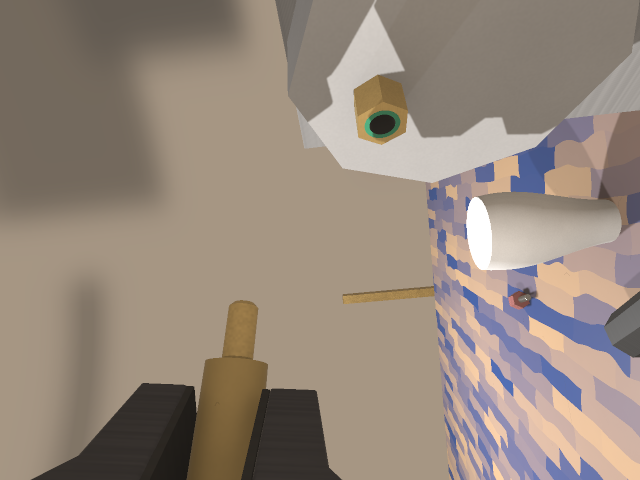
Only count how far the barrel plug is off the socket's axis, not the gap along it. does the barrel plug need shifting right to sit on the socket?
yes
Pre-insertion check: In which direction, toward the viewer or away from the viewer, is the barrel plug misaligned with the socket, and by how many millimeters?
Away from the viewer, 5 mm
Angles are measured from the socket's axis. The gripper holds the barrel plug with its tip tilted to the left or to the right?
The tip is tilted to the right.
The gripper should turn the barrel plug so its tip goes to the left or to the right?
So the tip goes to the left.
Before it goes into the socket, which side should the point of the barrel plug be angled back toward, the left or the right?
It should be angled back toward the left.
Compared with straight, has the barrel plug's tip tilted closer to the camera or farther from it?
Closer to the camera.
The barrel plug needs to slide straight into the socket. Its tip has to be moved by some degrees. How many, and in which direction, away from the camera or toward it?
5 degrees, away from the camera.
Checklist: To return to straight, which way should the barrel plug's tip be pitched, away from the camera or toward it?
The tip should be pitched 5° away from the camera.
